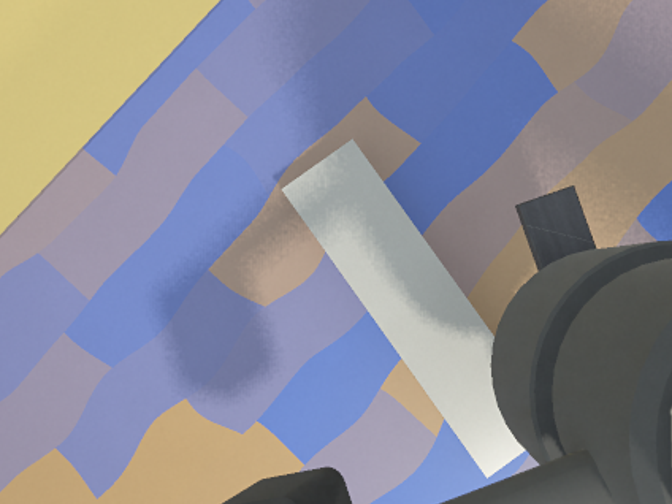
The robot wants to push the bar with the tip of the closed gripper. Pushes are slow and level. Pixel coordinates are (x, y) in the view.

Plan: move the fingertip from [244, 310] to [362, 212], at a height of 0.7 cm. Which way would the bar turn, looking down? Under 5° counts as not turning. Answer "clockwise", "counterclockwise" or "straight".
clockwise
